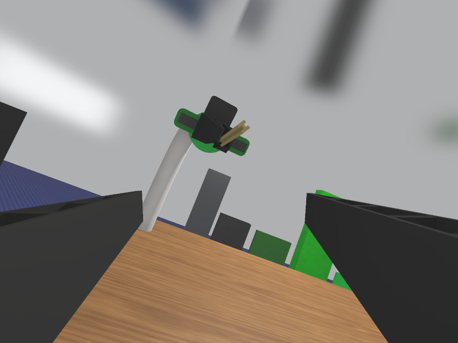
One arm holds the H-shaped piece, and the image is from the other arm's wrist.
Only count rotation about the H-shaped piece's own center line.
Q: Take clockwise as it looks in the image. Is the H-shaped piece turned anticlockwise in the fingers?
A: no
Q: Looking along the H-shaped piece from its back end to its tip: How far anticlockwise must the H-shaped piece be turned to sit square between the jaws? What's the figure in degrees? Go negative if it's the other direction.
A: -29.9
